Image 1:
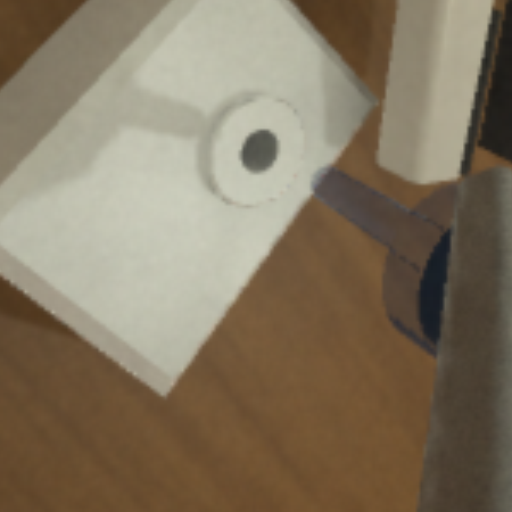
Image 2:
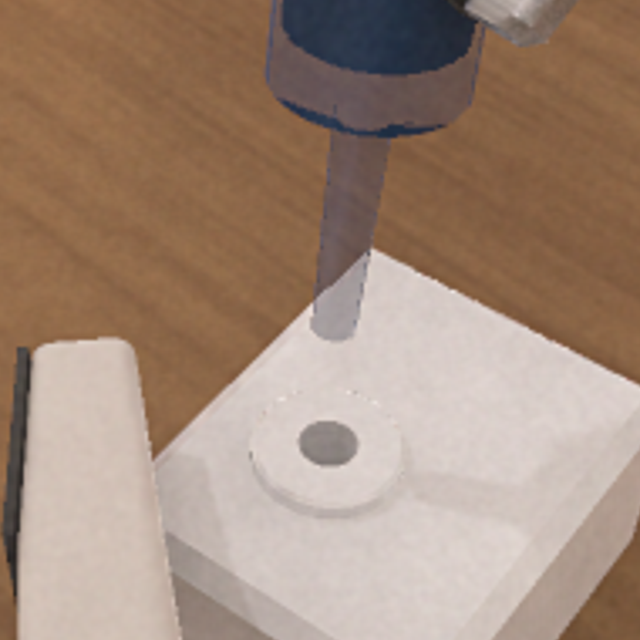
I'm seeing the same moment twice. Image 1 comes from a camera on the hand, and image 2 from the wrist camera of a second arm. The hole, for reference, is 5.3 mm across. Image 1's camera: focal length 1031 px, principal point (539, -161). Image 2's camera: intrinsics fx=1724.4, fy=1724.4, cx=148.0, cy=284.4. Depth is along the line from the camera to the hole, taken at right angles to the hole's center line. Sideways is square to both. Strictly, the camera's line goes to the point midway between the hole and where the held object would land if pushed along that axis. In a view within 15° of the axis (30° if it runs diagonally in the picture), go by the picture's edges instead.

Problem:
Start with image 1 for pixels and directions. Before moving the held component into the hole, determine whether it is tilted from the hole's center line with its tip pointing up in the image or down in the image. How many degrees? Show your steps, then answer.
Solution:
Tip at (324, 181)
20 mm back along its center line: (426, 245)
If it were straight, that would be at (437, 220)
The difference has a component of 27.9 px down in the image
At about 10.68 px/mm, that's 27.9 / 10.68 = 2.6 mm
Its back end leans asin(2.6 / 20) = 7° that way, so its tip points up in the image
Final answer: Up, 7°
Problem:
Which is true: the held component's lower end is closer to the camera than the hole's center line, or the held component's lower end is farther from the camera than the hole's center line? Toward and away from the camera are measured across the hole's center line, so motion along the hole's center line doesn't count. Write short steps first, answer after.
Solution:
Image 1: tip at (324, 181), hole at (260, 151)
Image 2: tip at (333, 327), hole at (328, 443)
Let g be the gap along the axis, d the offset away from image 1's camera, and s the offset downward in image 1
s ≈ 0.9 mm
In image 1 it looks 8.1 mm out along the axis: 0.55 g + 0.84 d - 0.01 s = 8.1
In image 2 it looks -0.5 mm across the axis (right is positive): -0.99 d + 0.17 s = -0.5
Solving: g = 13.7 mm, d = 0.7 mm
Final answer: Farther
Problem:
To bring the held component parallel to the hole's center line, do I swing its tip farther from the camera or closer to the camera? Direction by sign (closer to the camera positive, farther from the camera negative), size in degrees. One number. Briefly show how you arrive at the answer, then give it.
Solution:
If it were straight, the held component would be seen about 37° from end-on
It's seen about 37° from end-on
Its back end leans 37 - 37 = 0°
Final answer: 0
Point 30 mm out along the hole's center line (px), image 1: (413, 201)
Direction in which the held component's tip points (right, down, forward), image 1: [-0.66, -0.07, 0.74]
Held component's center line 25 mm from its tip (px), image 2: (370, 66)
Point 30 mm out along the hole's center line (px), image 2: (353, 189)
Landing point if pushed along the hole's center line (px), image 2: (323, 433)
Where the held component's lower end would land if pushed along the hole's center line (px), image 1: (261, 160)
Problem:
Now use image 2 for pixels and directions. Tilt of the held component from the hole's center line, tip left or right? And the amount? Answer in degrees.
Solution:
Left, 2°
